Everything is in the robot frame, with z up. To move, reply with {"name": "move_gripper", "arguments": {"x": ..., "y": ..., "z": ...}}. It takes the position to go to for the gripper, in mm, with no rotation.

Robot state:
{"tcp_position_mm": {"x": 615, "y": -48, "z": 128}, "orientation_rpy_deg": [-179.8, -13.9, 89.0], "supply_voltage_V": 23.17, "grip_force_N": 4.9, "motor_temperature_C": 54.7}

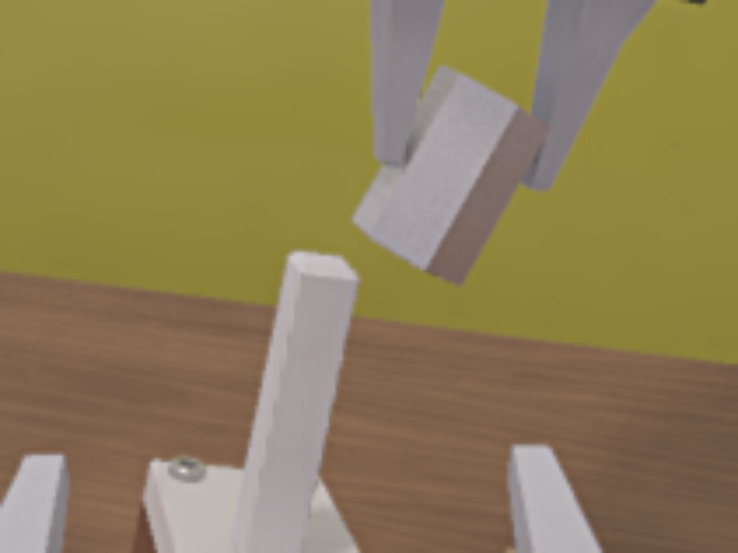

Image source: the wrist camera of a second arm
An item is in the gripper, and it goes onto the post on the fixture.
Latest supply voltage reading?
23.17 V
